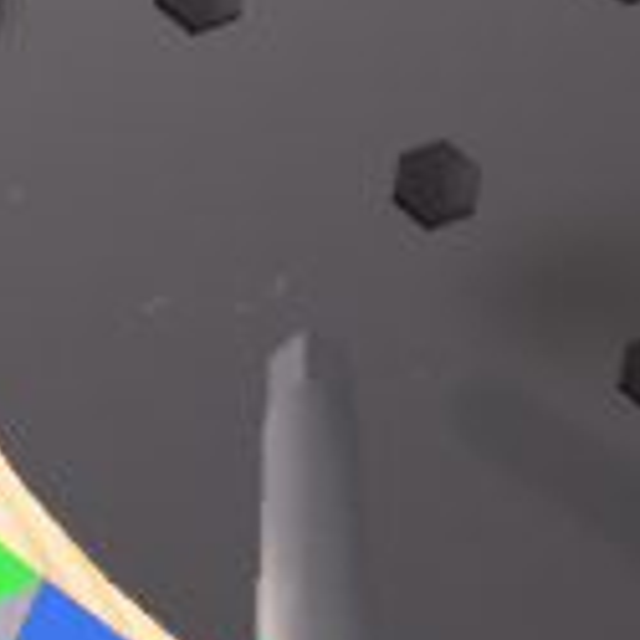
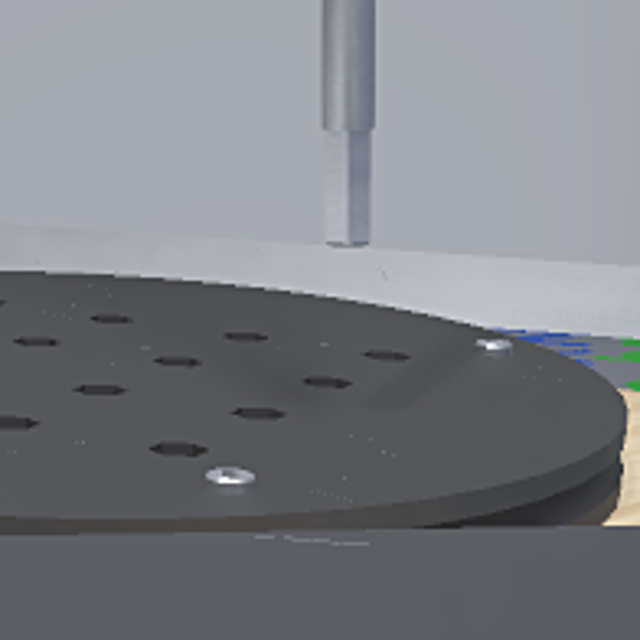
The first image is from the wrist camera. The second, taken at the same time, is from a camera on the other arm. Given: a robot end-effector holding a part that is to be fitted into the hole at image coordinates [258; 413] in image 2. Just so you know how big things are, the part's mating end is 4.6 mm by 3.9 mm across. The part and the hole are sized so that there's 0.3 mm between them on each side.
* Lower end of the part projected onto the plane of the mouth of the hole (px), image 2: [336, 429]
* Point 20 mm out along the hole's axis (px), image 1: [443, 290]
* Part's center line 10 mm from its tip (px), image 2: [348, 128]
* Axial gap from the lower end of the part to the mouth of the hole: 16.7 mm
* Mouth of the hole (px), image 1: [436, 185]

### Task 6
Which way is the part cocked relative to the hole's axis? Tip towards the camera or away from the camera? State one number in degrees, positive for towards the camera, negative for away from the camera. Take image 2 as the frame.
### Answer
0
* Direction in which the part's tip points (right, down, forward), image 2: [0.01, 0.98, 0.22]
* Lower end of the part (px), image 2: [348, 243]
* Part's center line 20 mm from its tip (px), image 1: [313, 486]
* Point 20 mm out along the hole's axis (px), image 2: [270, 195]
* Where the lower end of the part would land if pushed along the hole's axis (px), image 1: [316, 277]

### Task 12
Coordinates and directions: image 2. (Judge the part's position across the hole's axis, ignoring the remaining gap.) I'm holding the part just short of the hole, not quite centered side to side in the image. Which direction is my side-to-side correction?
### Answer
Leftward.

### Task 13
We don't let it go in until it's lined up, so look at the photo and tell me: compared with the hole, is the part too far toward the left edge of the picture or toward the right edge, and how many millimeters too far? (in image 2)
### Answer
Toward the right edge, 7.1 mm

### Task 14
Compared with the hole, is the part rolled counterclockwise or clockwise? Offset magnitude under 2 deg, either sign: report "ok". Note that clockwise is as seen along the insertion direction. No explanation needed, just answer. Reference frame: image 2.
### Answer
Counterclockwise

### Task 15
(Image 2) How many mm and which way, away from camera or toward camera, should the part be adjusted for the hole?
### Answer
4.6 mm away from the camera.

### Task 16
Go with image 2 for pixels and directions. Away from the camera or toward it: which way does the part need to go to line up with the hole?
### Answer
away
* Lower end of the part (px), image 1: [311, 371]
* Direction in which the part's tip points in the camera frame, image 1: [-0.02, -0.35, 0.94]

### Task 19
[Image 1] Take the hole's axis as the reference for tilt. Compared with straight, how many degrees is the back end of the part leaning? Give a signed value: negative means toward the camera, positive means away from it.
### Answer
-3°

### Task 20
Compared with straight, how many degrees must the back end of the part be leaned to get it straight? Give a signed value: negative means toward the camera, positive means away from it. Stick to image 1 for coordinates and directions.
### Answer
+3°
